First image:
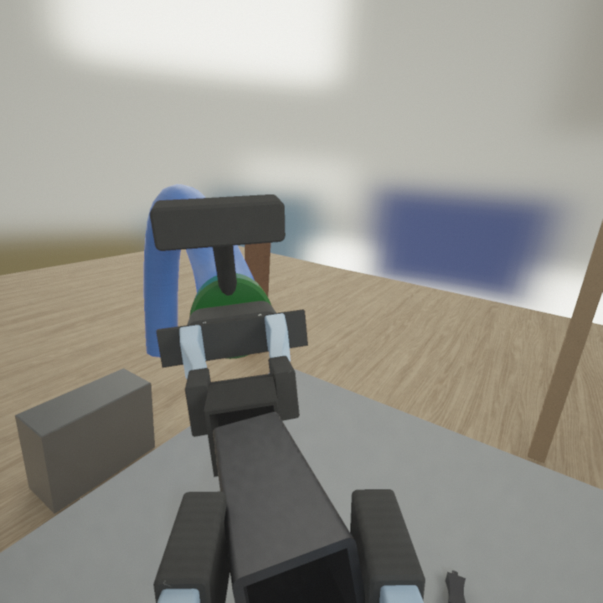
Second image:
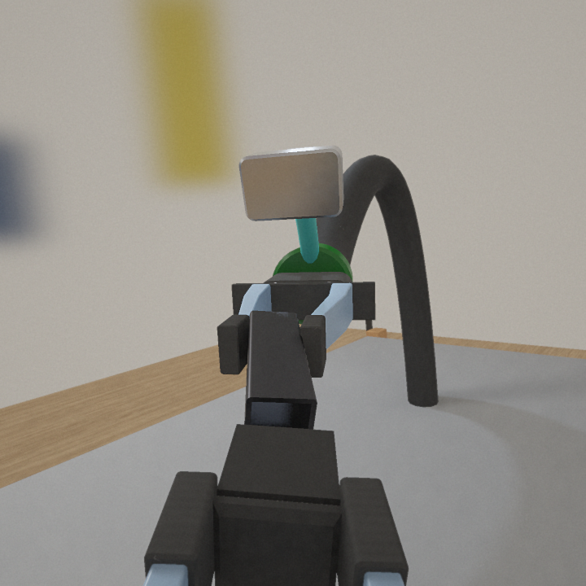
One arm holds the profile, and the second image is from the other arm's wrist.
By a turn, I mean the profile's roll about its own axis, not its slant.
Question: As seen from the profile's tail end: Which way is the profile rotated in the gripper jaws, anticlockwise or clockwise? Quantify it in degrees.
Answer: anticlockwise, 10°
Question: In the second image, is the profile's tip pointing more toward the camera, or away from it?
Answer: toward
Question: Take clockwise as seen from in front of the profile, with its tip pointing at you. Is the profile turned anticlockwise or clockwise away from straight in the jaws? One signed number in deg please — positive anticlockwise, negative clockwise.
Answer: -10
